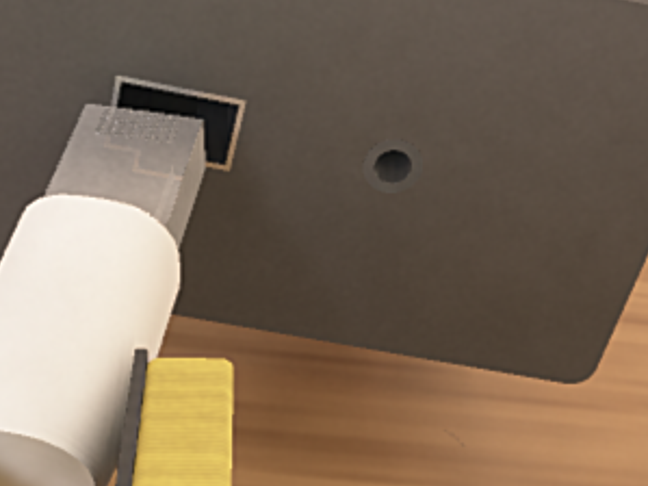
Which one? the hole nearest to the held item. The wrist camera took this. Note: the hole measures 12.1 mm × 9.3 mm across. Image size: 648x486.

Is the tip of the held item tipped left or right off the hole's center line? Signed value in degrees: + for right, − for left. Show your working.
Tip at (147,134)
30 mm back along its center line: (49,386)
If it were straight, that would be at (116,310)
The difference has a component of 58.0 px left
At about 12.84 px/mm, that's 58.0 / 12.84 = 4.5 mm
Its tail end leans asin(4.5 / 30) = 9° that way, so its tip points right
Answer: 9
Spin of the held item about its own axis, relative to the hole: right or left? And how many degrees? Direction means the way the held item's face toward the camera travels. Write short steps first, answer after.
Across its tip, its midline runs from (90,126) to (204,142)
Matched to the hole, that would run from (90,118) to (203,150)
So it's rolled about 11° left
Answer: 11° left
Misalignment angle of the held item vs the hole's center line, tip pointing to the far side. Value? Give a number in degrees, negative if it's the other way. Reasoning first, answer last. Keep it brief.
If it were straight, the held item would be seen about 27° from end-on
It's seen about 47° from end-on
Its tail end leans 47 - 27 = 20° to the far side, so its tip points to the near side
Answer: -20
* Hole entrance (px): (174,124)
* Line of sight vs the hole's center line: 26°
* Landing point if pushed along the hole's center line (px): (149,120)
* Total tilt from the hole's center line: 21°
